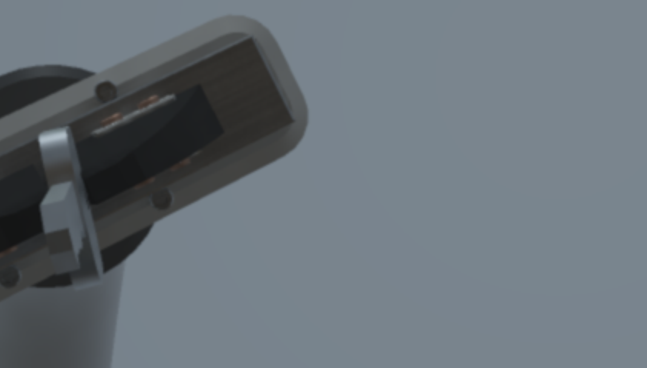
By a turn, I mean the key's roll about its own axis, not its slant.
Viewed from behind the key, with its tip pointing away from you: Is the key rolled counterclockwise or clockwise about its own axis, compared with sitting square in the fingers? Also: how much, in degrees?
counterclockwise, 14°

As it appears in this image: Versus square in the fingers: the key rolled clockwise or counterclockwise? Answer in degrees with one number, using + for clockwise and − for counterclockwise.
14

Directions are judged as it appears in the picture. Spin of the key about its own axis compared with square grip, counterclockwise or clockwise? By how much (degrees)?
clockwise, 14°

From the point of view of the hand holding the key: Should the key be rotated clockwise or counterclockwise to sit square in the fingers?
clockwise
